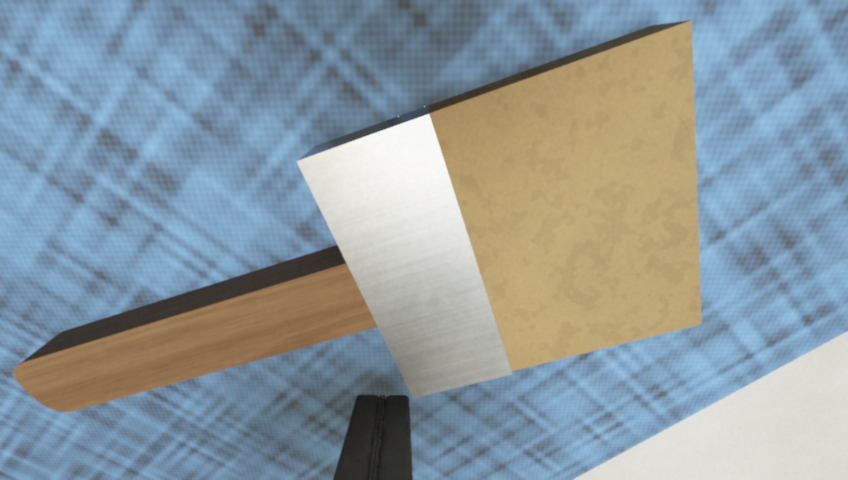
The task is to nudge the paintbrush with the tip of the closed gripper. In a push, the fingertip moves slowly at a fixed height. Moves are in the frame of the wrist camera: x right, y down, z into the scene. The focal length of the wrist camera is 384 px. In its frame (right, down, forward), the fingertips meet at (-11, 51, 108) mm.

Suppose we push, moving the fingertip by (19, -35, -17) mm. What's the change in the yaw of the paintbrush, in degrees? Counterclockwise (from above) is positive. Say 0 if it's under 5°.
19

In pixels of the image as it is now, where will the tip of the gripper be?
(456, 308)

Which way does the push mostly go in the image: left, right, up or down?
up

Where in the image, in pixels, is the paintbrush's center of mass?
(402, 271)

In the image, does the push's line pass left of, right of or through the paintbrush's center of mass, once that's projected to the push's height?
Right of it
